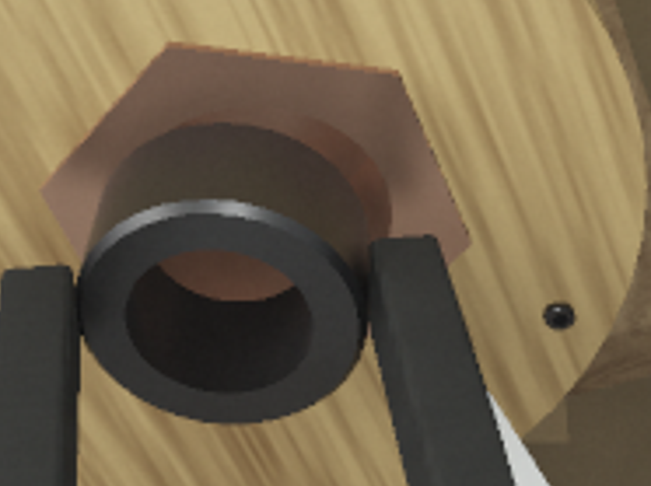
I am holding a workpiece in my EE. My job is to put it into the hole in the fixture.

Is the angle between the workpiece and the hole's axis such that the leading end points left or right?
right
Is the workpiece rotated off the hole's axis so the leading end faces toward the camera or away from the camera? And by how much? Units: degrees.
0°
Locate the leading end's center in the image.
(231, 234)
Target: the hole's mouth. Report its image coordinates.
(256, 218)
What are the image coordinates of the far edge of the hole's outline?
(251, 319)
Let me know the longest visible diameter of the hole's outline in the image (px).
270
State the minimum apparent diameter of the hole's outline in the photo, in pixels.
212
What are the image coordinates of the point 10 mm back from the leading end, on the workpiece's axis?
(223, 290)
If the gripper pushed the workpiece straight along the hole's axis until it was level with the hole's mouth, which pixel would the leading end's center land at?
(232, 215)
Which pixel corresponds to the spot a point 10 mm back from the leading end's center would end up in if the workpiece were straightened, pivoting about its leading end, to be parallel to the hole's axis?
(228, 290)
